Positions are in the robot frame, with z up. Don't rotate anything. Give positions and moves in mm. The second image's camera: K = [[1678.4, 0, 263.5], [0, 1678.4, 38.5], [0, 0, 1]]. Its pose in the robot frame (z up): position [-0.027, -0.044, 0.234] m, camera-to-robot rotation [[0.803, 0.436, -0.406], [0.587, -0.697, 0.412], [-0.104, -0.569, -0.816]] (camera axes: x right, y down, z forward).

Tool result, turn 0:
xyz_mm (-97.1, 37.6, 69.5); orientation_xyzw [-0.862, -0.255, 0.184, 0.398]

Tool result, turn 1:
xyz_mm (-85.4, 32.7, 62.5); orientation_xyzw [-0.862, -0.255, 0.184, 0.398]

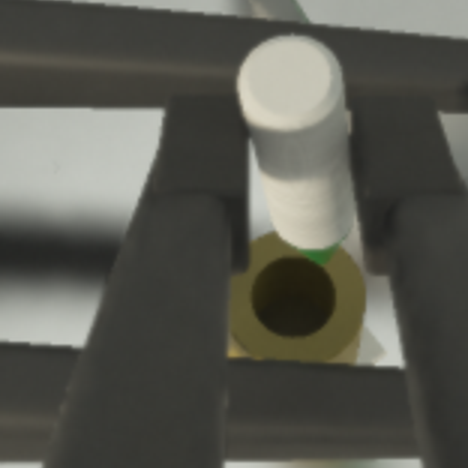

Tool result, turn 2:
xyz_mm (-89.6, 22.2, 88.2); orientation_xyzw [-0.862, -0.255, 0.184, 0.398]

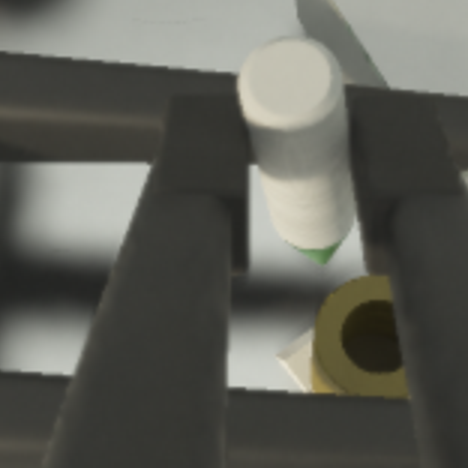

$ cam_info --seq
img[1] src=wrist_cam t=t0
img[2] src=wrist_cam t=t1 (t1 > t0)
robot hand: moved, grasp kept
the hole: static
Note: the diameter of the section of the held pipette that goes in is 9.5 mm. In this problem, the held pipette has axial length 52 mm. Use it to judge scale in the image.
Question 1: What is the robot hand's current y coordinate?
22.2
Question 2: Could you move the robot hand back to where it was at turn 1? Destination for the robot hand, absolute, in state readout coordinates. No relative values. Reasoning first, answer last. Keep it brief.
Now at (-89.6, 22.2, 88.2)
Move by (4.2, 10.5, -25.7)
x: -89.6 + 4.2 = -85.4
y: 22.2 + 10.5 = 32.7
z: 88.2 - 25.7 = 62.5
Final answer: (-85.4, 32.7, 62.5)
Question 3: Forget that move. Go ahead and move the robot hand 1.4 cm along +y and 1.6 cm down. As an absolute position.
(-89.6, 36.2, 72.2)
